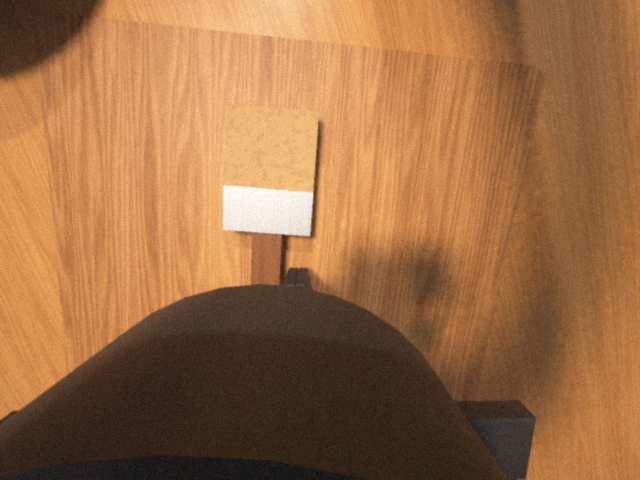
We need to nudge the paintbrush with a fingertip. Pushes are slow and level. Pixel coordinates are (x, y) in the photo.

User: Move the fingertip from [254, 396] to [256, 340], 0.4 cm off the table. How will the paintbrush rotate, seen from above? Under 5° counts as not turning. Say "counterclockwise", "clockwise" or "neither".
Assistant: neither
